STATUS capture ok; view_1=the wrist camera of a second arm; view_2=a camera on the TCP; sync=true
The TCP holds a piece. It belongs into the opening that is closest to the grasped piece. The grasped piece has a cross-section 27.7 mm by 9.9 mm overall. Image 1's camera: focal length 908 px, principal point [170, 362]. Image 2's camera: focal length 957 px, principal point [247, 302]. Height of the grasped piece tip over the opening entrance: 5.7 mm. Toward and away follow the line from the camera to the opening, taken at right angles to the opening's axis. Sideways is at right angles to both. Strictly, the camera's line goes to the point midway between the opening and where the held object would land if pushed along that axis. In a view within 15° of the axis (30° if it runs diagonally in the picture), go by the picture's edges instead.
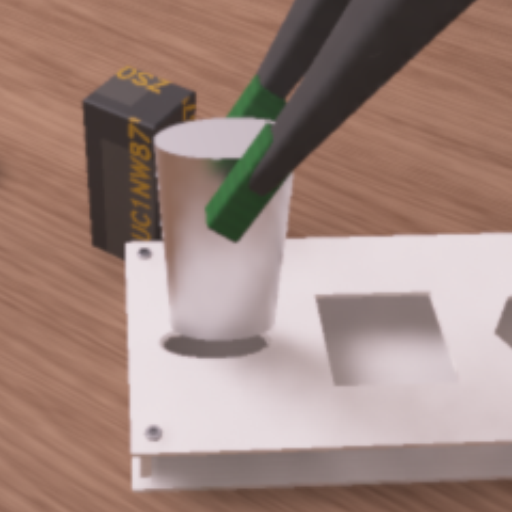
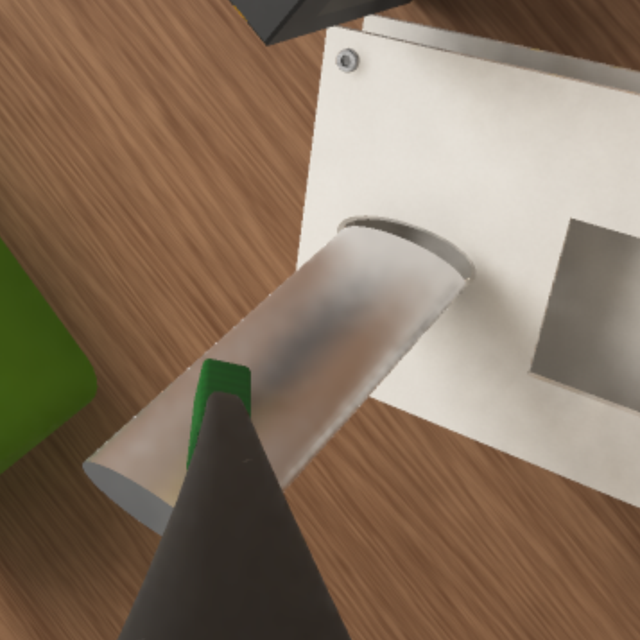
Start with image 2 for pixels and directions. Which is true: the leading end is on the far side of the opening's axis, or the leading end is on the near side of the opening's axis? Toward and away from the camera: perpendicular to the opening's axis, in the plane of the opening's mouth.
Near side

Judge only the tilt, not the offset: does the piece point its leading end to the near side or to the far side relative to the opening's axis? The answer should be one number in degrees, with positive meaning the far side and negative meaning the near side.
-13

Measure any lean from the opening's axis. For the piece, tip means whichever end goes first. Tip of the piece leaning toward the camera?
Yes

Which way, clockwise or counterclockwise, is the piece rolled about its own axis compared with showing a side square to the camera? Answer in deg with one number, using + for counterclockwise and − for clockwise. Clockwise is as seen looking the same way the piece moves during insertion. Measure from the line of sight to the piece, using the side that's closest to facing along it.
29

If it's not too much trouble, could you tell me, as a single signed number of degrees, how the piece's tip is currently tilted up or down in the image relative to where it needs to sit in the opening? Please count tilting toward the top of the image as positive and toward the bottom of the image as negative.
+5°

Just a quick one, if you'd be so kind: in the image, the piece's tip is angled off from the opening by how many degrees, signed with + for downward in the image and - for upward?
-5°

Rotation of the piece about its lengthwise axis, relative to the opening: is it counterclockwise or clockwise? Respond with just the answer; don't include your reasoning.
Clockwise

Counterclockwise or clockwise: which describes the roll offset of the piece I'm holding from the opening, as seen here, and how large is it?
Clockwise, 3°.
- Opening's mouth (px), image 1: [215, 341]
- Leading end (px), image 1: [222, 323]
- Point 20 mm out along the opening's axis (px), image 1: [219, 288]
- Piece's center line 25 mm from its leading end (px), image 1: [223, 272]
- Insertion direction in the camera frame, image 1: [-0.01, 0.65, 0.76]
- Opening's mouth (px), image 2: [403, 252]
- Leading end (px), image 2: [400, 258]
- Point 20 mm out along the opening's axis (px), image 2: [358, 287]
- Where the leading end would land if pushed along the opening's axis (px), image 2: [412, 249]
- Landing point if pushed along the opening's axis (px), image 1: [221, 338]
